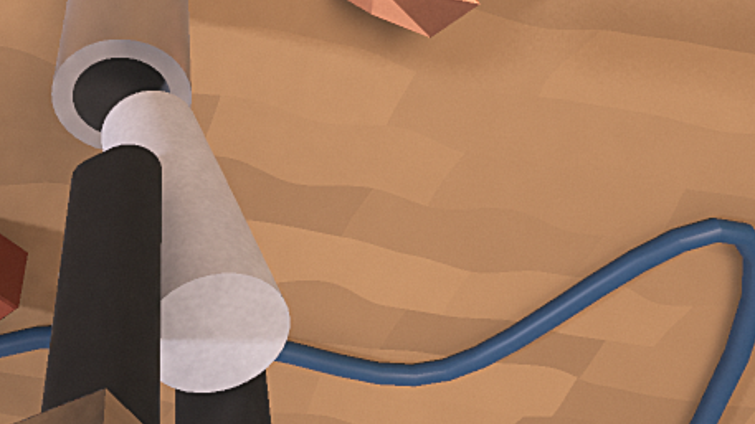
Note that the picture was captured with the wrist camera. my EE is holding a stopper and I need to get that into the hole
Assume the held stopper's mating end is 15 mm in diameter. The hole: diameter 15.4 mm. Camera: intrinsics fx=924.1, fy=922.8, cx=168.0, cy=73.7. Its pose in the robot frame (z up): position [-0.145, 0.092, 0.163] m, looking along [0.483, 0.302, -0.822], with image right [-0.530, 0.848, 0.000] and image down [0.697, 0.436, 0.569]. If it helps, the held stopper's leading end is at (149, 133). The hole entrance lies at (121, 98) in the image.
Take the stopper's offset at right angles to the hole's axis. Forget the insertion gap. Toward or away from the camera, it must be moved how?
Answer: Away from the camera

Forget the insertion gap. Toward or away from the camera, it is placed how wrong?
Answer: Too much toward the camera

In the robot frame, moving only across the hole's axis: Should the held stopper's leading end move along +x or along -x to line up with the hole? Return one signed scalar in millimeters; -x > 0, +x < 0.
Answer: -4
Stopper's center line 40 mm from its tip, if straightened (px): (143, 363)
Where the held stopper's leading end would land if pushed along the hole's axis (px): (150, 85)

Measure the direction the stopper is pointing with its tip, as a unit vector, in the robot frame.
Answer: [0.21, -0.08, -0.97]
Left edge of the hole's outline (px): (72, 95)

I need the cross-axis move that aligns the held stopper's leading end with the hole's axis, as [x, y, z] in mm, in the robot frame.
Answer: [4.4, -2.6, 0.0]

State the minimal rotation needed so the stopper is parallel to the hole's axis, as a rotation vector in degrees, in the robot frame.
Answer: [5, 12, 0]
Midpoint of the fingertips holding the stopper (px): (168, 226)
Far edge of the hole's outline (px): (120, 136)
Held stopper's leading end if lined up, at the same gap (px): (118, 146)
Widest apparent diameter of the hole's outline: 98 px
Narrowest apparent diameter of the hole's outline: 79 px
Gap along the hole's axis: 12 mm
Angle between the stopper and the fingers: 13 degrees

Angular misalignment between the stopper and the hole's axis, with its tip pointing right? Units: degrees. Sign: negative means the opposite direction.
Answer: -10

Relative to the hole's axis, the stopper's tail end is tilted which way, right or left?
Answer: Right

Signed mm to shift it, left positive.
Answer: 4 mm

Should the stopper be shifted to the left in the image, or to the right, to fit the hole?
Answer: It should be shifted to the left.

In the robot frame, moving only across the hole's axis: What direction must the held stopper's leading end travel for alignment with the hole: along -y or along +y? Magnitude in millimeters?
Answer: -y, 3 mm

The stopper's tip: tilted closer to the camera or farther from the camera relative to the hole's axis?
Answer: Farther

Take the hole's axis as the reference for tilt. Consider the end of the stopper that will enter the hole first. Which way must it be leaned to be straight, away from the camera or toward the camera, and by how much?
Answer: Toward the camera, 9°
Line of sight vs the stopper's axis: 31 degrees
